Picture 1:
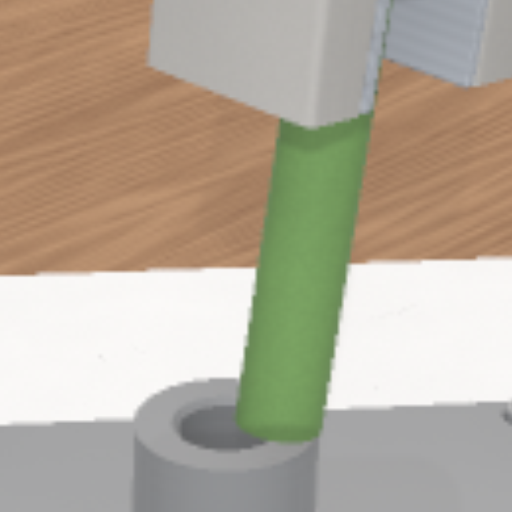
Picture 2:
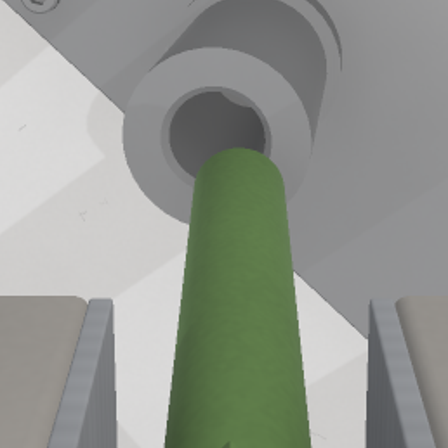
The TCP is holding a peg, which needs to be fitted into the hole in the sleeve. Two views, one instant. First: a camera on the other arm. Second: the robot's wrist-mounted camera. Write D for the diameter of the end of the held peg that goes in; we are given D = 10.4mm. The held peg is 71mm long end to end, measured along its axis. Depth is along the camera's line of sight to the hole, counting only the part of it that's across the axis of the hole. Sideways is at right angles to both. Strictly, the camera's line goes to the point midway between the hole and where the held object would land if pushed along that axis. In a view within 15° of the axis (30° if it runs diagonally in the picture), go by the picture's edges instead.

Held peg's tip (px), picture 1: [278, 423]
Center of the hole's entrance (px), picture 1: [226, 423]
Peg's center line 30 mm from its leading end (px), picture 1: [315, 184]
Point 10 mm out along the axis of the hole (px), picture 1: [228, 348]
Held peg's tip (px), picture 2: [239, 190]
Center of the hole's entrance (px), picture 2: [215, 140]
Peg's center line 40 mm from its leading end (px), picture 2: [237, 408]
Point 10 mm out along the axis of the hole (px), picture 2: [200, 171]
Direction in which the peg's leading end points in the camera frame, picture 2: [0.00, -0.21, 0.98]
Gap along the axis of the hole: 0.0009 m
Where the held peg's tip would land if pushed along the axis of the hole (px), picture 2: [240, 187]
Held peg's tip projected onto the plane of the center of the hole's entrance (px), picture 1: [278, 429]
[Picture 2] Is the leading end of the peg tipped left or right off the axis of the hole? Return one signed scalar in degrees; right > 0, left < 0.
-8
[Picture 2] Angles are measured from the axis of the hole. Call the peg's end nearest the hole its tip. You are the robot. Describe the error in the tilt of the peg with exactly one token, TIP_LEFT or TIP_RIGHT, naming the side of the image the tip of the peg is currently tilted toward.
TIP_LEFT
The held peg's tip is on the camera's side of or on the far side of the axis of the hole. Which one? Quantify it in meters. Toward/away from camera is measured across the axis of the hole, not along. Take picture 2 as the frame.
Far side, 0.0041 m
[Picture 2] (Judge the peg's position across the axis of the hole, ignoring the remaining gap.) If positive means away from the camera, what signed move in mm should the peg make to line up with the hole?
-4.1 mm
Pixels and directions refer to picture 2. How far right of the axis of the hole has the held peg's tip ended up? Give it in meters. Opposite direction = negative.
0.0047
